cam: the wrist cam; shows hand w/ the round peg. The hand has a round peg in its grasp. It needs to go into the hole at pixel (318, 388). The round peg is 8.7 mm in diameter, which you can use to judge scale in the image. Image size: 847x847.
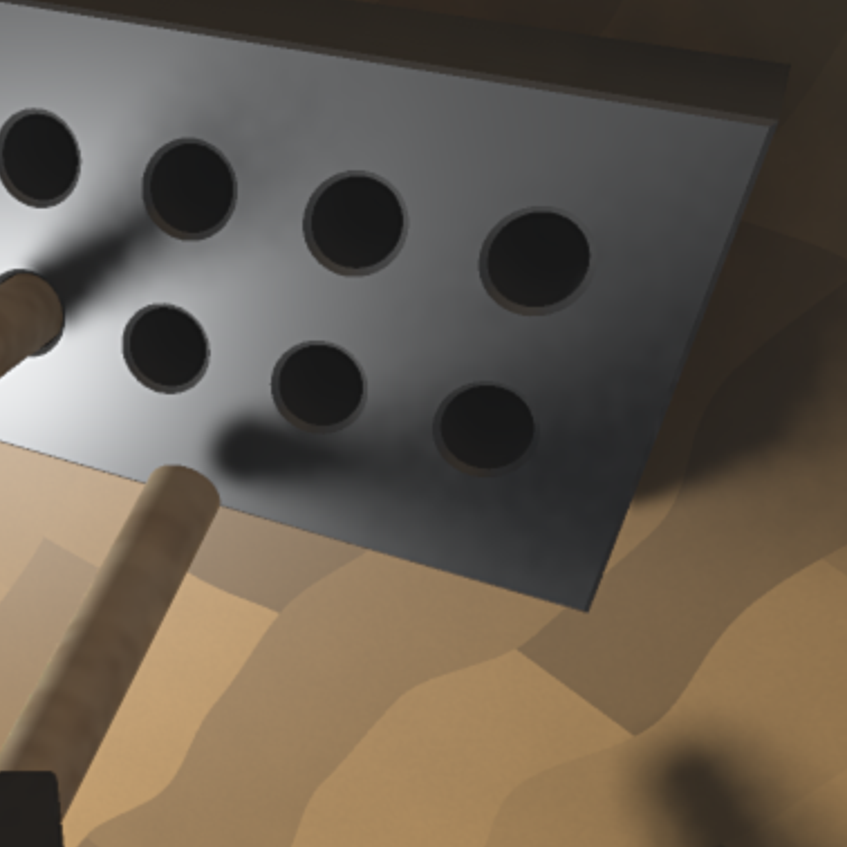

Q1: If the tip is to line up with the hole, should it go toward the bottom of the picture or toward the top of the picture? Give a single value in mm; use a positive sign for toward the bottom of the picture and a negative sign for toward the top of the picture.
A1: -12
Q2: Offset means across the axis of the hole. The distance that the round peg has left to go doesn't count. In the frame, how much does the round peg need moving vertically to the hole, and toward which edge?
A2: 12 mm, toward the top edge
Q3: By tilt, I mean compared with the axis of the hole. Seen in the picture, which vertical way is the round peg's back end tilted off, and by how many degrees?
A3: Down, 20°
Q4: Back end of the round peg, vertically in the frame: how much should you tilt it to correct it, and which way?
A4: 20°, up
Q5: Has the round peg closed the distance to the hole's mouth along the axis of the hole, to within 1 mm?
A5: No
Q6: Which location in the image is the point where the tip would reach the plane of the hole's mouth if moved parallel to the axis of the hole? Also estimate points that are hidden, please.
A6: (206, 466)
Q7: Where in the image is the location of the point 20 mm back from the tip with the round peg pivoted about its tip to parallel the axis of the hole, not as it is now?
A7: (115, 571)
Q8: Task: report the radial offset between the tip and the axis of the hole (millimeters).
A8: 17
